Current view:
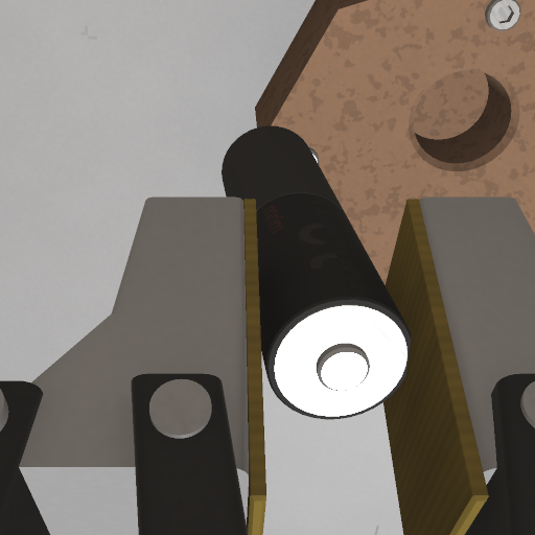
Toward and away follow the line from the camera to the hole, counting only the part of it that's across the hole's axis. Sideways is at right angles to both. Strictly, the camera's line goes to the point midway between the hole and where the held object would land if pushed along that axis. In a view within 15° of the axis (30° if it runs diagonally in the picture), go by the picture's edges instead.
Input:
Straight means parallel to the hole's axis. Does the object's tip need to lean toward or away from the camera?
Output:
It needs to lean away from the camera.
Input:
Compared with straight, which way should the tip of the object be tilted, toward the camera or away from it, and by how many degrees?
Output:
Away from the camera, 2.7°
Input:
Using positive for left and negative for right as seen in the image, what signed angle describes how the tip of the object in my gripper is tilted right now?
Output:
4.7°
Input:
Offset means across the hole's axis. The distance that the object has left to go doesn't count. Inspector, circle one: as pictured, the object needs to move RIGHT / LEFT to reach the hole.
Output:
Right
